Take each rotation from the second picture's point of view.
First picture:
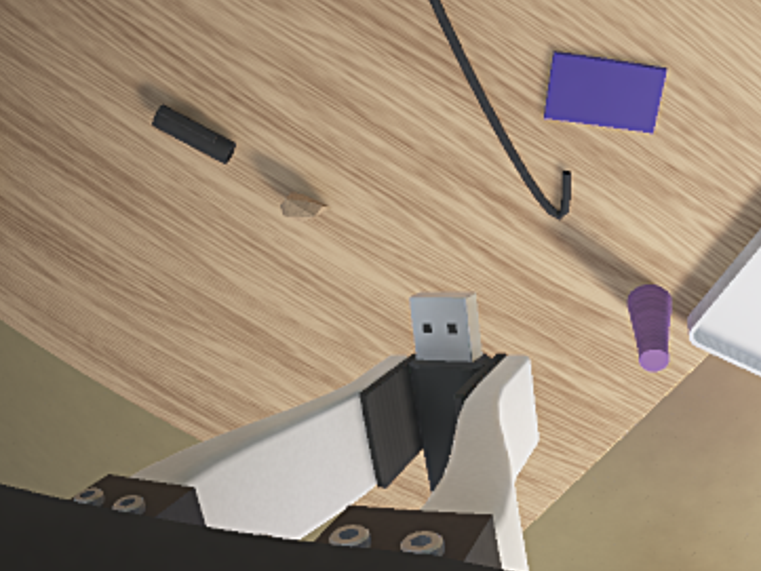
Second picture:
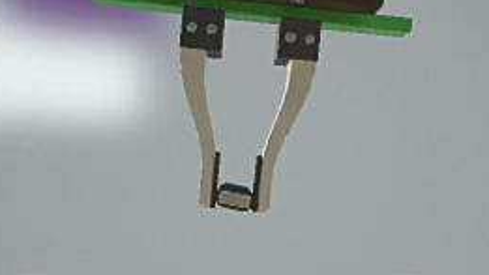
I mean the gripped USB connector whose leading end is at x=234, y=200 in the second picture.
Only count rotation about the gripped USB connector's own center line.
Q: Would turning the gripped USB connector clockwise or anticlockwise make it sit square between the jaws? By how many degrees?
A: 7 degrees anticlockwise
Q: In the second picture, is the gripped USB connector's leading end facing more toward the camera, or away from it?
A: Toward
